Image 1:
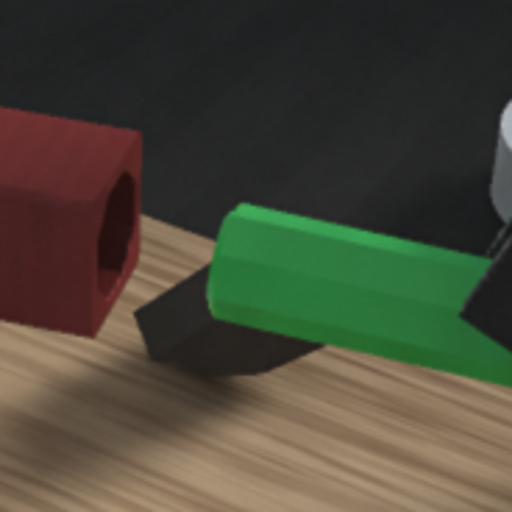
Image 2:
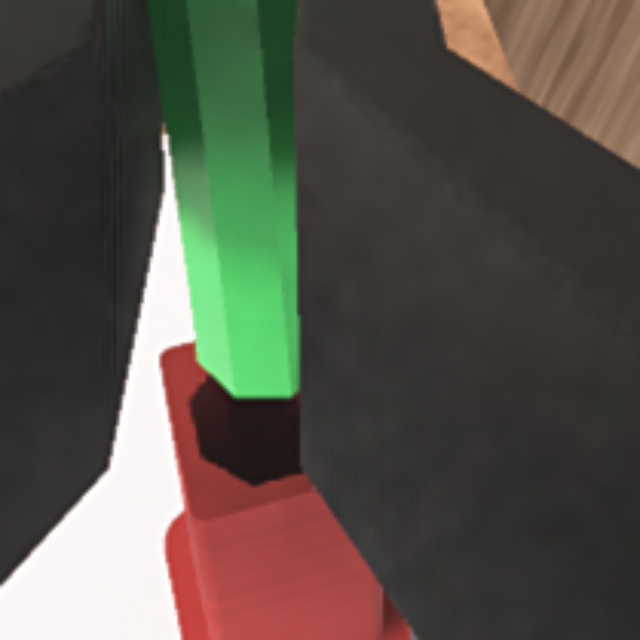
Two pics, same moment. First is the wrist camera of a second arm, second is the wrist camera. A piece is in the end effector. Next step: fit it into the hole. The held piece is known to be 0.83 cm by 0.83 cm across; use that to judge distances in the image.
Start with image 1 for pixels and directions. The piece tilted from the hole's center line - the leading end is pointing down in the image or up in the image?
up
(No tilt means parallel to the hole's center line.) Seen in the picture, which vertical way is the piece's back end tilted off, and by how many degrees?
Down, 2°
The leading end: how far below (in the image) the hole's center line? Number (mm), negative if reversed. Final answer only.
0.3
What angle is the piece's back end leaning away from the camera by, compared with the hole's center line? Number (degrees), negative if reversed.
1
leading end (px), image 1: x=221, y=259
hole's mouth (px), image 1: x=116, y=235
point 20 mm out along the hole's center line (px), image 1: x=371, y=282
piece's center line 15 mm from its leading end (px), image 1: x=413, y=303
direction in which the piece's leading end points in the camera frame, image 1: [-0.96, -0.24, 0.14]
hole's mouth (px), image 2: x=266, y=409
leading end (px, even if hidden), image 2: x=267, y=340
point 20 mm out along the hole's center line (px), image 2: x=249, y=242
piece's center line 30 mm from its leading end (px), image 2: x=235, y=25
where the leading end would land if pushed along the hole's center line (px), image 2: x=273, y=406
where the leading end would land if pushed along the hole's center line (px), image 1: x=114, y=239
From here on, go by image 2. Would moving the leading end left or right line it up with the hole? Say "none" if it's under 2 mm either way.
none
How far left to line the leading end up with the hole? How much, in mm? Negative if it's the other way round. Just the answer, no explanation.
0.5
